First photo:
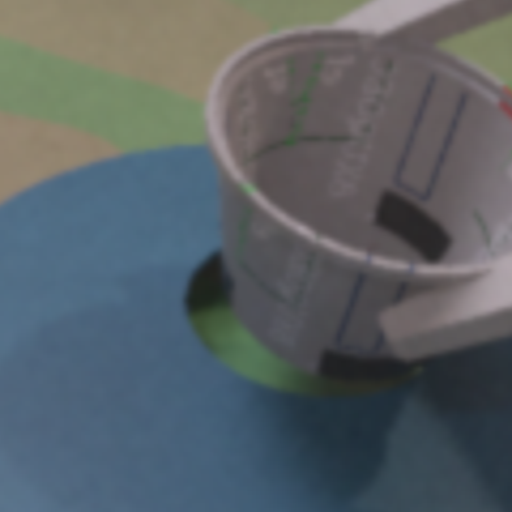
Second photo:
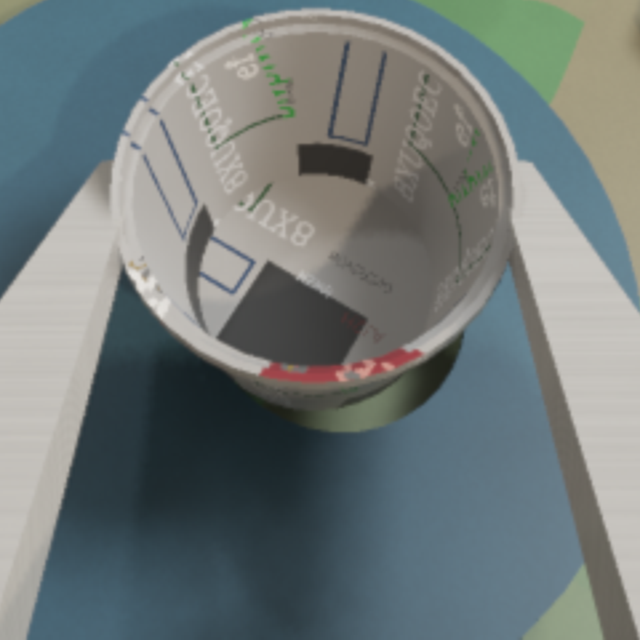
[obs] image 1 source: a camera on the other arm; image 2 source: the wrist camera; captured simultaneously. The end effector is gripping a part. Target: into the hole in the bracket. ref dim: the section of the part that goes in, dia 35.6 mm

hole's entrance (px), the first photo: (312, 309)
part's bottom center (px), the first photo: (338, 292)
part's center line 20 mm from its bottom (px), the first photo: (372, 195)
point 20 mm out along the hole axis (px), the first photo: (333, 204)
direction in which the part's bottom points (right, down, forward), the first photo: [-0.18, 0.66, 0.73]
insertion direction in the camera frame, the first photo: [-0.10, 0.75, 0.65]
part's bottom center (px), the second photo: (315, 282)
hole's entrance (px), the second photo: (334, 292)
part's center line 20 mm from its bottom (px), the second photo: (315, 215)
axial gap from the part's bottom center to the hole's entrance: 6.3 mm
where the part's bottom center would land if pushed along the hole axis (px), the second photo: (309, 303)
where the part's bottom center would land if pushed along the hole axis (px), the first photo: (331, 323)

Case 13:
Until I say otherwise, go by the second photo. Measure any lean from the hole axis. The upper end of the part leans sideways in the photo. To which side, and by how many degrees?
Left, 7°

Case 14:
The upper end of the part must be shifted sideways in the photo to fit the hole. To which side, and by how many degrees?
Right, 7°

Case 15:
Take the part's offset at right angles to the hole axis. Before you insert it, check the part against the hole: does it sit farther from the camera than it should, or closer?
Closer

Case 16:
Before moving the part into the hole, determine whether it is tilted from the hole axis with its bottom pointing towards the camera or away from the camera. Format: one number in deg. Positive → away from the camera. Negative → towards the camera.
5

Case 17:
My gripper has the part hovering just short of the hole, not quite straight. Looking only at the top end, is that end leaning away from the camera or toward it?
Toward the camera.
